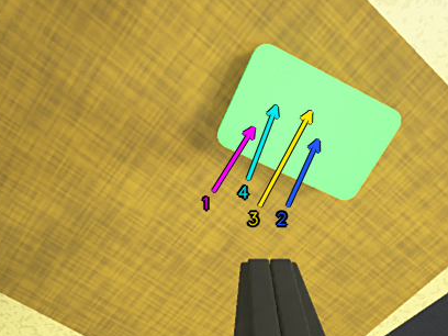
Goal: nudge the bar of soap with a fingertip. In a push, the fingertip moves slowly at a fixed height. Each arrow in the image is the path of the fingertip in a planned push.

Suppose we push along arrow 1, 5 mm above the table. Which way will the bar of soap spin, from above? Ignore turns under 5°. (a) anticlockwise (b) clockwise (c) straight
b
